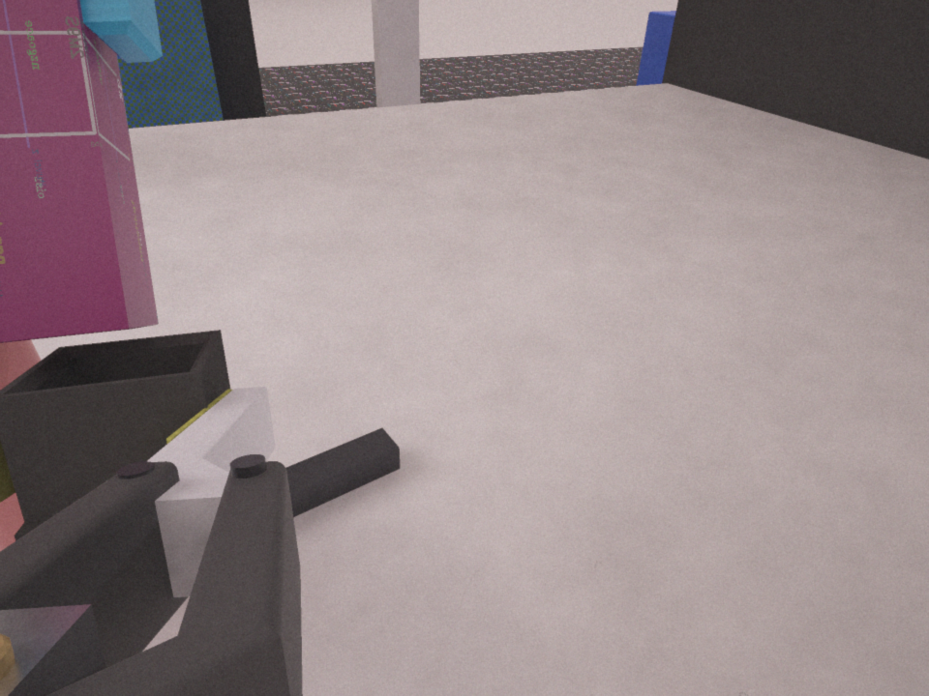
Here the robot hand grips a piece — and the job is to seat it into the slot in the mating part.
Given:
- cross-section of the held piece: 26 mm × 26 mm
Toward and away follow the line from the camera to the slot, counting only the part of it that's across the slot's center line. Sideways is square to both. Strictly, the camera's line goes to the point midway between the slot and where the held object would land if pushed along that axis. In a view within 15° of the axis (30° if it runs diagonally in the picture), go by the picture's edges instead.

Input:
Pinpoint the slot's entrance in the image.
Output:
(123, 358)

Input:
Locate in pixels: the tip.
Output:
(77, 334)

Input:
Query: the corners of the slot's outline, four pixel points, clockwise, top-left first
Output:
(19, 389), (71, 349), (203, 334), (183, 369)

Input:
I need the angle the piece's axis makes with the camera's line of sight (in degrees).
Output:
89°

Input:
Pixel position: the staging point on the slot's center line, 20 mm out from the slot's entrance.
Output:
(102, 263)

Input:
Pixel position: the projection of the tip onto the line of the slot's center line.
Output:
(117, 334)

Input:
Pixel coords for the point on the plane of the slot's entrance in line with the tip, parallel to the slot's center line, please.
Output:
(83, 358)

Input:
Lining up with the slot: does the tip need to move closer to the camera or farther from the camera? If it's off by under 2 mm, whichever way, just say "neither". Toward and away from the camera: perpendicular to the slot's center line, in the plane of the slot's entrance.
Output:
closer

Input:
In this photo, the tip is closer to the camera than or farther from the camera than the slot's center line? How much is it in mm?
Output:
farther, 6.8 mm

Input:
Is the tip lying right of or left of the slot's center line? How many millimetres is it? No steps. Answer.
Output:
left, 7.0 mm

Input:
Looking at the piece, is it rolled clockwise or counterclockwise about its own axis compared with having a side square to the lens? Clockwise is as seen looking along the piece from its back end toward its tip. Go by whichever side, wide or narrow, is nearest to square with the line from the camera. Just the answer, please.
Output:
clockwise

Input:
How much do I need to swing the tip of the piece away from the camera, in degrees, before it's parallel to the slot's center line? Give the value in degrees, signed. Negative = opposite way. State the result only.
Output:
11

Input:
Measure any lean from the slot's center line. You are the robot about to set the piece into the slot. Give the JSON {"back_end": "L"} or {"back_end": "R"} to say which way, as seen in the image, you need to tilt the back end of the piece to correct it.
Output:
{"back_end": "L"}

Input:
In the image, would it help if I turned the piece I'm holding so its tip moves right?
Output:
Yes

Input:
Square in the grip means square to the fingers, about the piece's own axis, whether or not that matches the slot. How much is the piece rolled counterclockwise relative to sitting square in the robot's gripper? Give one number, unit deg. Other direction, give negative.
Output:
7
